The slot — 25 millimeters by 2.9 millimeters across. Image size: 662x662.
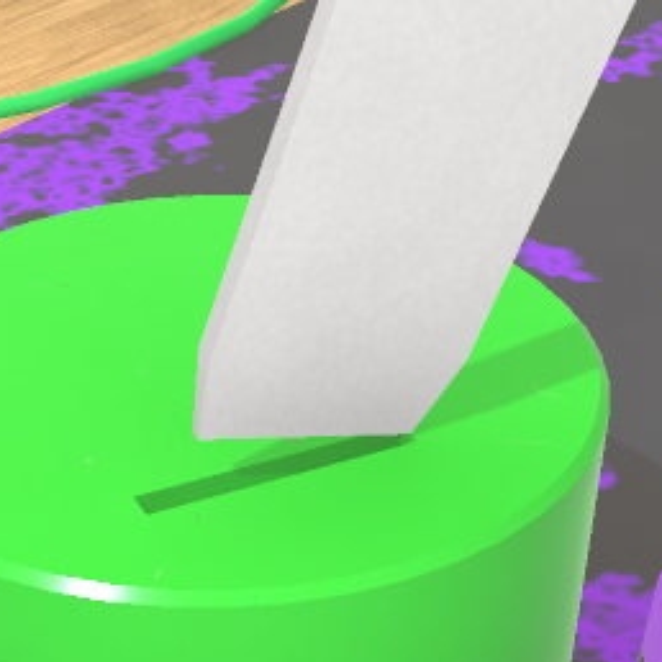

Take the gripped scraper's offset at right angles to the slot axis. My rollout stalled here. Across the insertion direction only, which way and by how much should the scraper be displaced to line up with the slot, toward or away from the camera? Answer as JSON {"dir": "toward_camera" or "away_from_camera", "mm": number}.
{"dir": "toward_camera", "mm": 0.9}

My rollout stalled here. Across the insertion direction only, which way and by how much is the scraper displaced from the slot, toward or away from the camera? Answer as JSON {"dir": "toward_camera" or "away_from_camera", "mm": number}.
{"dir": "away_from_camera", "mm": 0.9}

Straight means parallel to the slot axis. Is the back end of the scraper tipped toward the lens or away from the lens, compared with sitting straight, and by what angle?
Toward the lens, 2°

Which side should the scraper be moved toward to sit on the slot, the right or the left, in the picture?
left

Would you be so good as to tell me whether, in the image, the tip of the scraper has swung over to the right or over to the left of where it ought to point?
It has swung 17° over to the left.

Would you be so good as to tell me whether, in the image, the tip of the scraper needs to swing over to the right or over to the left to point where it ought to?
It needs to swing 17° over to the right.
